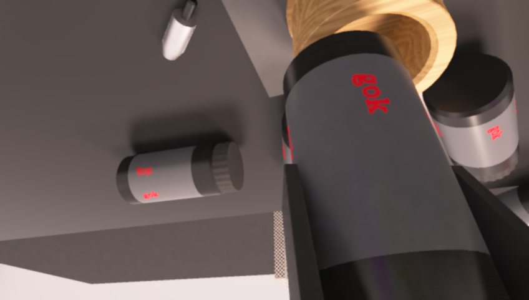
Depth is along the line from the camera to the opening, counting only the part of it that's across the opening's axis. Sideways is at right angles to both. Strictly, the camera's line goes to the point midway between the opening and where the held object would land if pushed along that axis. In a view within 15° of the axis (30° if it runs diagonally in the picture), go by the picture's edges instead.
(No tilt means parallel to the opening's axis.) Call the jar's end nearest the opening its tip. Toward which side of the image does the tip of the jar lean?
Left
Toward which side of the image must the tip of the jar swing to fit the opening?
Right
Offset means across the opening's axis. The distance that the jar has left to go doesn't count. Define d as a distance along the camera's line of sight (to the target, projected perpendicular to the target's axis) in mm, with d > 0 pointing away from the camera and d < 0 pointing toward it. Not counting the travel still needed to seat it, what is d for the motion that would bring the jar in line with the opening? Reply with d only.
13.3
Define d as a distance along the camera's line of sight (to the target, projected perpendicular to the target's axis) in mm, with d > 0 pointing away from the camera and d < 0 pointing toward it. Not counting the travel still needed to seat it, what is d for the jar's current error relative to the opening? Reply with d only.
-13.3
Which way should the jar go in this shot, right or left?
It should go right.
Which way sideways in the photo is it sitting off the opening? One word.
left
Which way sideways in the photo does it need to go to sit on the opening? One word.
right
